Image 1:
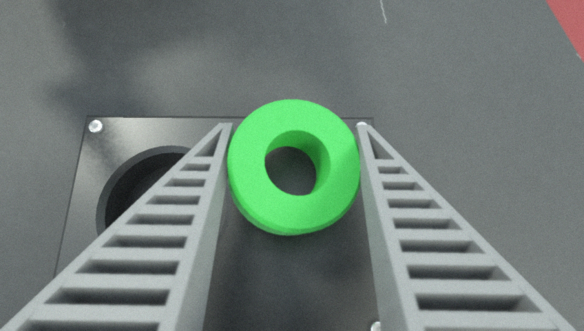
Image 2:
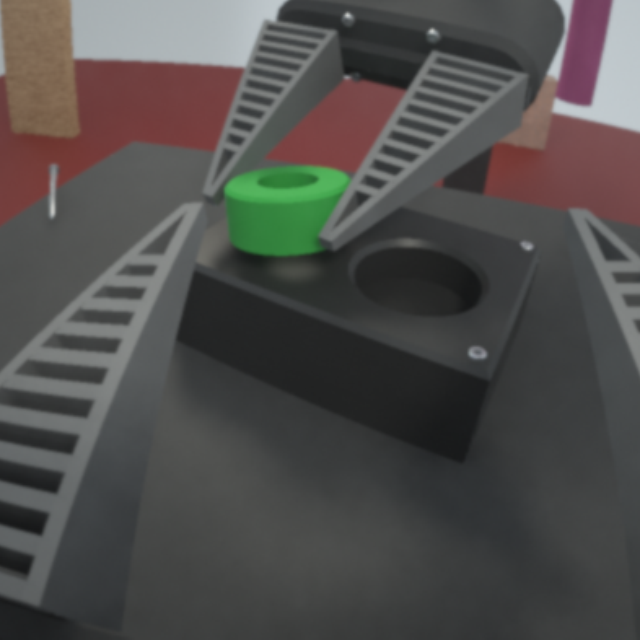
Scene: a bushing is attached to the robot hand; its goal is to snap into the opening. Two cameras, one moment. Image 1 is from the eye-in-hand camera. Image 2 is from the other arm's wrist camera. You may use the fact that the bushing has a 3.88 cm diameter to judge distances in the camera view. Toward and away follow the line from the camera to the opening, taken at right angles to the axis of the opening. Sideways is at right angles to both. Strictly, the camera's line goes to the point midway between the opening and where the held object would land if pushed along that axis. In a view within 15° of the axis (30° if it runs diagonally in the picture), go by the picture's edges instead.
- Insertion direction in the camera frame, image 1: [-0.04, 0.33, 0.94]
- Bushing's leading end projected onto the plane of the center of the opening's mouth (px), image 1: (287, 179)

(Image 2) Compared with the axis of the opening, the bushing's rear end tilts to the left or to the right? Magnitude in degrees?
Left, 5.7°

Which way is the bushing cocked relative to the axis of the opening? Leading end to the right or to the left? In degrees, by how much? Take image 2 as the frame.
Right, 5.7°

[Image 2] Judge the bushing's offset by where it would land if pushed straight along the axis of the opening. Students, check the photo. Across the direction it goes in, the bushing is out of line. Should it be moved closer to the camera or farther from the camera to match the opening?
Closer

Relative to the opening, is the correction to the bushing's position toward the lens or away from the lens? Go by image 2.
Toward the lens
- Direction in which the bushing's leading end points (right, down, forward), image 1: [-0.18, 0.25, 0.95]
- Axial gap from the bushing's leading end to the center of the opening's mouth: 6.5 mm
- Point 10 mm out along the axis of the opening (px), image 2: (424, 245)
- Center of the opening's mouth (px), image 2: (419, 273)
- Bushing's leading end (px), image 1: (288, 174)

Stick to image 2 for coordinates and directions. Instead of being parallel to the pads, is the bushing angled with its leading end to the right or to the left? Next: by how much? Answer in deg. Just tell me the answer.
Right, 10.5°
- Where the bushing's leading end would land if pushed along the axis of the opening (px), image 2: (290, 249)
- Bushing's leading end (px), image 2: (290, 231)
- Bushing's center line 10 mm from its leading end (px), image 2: (288, 200)

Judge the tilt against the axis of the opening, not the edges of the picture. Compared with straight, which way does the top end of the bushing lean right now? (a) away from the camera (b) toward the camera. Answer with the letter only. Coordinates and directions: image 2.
a

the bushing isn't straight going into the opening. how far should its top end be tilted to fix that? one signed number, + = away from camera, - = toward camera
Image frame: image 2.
-7.6°
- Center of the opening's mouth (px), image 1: (164, 207)

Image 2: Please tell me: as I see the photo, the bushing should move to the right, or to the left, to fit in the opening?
To the right

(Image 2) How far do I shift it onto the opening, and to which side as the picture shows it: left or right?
40.9 mm to the right
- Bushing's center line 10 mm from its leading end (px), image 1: (293, 167)
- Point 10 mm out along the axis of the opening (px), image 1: (154, 201)
